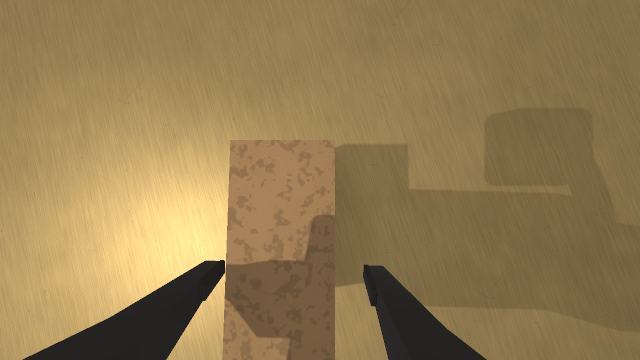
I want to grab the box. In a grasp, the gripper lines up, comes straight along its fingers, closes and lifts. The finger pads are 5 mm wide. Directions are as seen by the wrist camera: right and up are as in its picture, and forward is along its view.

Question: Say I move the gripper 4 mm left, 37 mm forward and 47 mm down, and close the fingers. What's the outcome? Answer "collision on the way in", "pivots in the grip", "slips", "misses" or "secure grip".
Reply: misses

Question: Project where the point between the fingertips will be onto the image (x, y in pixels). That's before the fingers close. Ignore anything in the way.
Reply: (293, 335)

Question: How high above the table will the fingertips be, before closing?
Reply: 46 mm

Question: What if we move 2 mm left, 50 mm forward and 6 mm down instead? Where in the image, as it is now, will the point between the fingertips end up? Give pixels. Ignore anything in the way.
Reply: (299, 250)

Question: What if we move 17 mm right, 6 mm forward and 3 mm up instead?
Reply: (338, 256)

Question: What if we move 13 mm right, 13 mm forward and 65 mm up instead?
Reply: (327, 109)

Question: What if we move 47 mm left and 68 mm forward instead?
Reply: (229, 234)

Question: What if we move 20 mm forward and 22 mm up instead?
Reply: (298, 205)

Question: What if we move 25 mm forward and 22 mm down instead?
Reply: (298, 297)

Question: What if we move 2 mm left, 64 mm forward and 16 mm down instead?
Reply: (301, 260)
